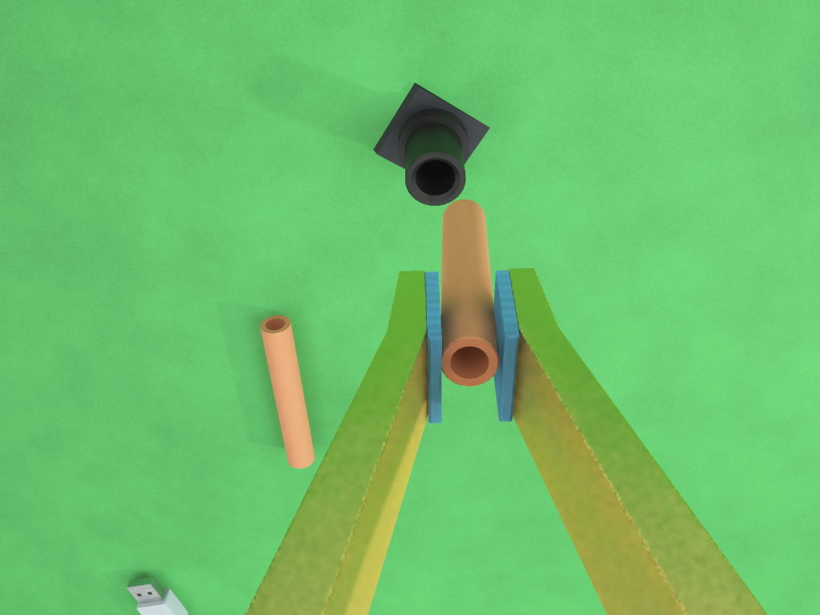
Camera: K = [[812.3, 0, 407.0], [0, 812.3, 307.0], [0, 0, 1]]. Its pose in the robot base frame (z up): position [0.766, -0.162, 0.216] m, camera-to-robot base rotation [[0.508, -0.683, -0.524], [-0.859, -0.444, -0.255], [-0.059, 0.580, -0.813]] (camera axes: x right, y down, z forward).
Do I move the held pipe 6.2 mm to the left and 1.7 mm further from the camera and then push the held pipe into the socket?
No. Swing the held pipe's tail end 9° further from the camera, pivoting on its tip. Then make that move, and slide it straight in.

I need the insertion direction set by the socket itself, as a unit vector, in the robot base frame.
[0.00, 0.07, -1.00]

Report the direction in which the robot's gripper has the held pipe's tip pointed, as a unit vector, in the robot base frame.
[-0.11, -0.05, -0.99]

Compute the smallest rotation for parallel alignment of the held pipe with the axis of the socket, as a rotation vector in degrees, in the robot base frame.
[7, -6, 0]

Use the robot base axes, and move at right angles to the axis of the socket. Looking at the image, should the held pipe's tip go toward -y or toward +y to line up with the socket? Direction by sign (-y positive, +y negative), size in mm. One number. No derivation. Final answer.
-3.9
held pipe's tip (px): [463, 219]
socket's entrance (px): [435, 180]
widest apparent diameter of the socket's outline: 40 px
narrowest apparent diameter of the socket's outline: 35 px
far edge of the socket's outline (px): [437, 197]
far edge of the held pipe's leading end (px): [465, 238]
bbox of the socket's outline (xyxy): [415, 162, 455, 197]
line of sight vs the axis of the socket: 29°
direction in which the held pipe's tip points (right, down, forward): [0.05, -0.48, 0.87]
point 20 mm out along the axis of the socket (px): [438, 220]
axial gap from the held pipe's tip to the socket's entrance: 23.3 mm
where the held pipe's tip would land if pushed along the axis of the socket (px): [458, 172]
